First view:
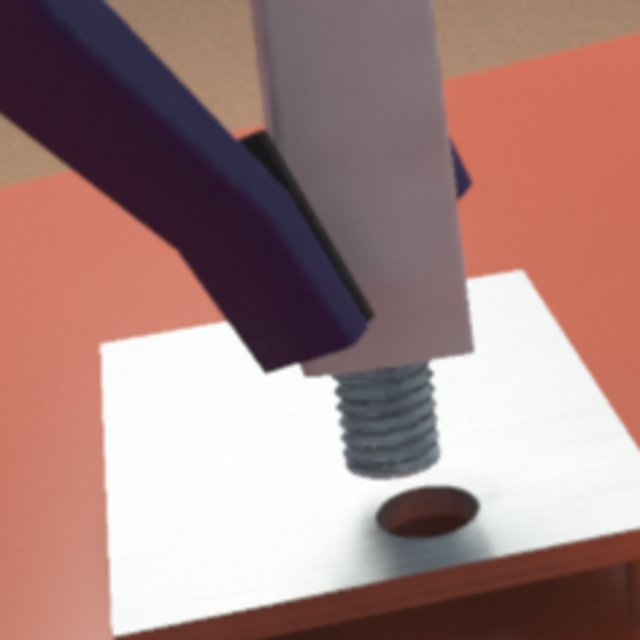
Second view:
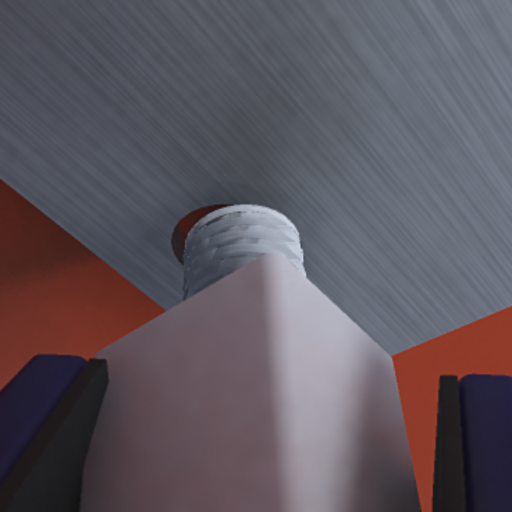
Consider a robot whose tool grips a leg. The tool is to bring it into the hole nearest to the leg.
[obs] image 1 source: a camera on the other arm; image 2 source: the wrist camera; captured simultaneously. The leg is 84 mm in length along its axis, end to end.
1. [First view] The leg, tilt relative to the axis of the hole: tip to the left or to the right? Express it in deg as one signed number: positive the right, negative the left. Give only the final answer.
-1

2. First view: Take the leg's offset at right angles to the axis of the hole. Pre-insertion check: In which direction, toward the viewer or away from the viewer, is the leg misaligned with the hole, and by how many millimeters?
Away from the viewer, 5.6 mm

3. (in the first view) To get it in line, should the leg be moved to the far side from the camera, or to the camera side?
To the camera side, 5.6 mm.

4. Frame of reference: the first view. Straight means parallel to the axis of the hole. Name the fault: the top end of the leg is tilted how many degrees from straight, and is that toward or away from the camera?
7 degrees away from the camera

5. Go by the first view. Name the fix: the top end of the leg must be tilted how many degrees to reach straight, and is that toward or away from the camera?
7 degrees toward the camera
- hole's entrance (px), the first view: [427, 511]
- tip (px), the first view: [393, 462]
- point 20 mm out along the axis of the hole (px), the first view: [412, 397]
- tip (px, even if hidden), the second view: [243, 245]
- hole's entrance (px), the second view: [229, 245]
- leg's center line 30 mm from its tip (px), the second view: [254, 435]
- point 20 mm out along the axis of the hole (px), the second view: [214, 357]
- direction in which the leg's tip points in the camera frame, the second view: [-0.19, -0.62, 0.76]
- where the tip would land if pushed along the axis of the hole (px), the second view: [246, 213]
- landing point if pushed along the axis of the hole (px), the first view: [398, 497]

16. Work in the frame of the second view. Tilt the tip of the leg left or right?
Right

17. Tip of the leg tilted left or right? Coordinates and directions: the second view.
Left
